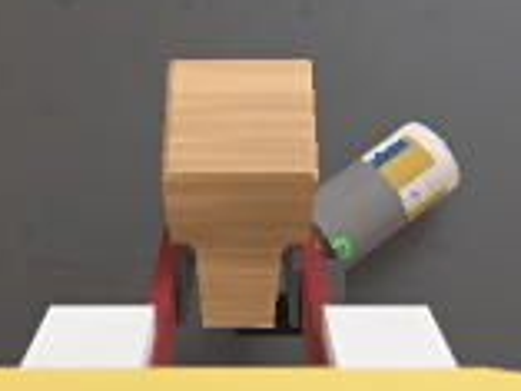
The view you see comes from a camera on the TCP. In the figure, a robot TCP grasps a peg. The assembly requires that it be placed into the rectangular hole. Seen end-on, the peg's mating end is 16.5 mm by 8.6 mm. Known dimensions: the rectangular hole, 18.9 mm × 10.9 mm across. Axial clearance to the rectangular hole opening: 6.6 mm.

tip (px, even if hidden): [238, 311]
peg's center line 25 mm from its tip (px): [238, 267]
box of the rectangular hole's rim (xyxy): [233, 292, 310, 335]
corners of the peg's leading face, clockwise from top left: [207, 298], [268, 299], [268, 324], [207, 324]
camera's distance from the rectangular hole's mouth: 20.2 cm
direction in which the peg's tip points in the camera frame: [0.00, 0.53, 0.85]
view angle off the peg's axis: 22.0°
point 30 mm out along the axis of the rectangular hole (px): [277, 282]
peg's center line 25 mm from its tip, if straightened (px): [237, 285]
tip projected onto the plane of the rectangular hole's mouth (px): [238, 317]
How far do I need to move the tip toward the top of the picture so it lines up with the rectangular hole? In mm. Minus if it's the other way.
1.0
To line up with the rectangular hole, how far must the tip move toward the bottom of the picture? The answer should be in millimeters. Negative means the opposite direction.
-1.0
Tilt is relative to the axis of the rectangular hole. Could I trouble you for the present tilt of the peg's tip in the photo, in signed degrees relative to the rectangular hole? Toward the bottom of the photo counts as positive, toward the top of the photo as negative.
+9.2°
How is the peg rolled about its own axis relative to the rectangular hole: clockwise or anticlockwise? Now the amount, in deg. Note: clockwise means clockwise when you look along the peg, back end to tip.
0.0°
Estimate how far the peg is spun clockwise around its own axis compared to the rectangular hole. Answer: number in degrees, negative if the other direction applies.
0.0
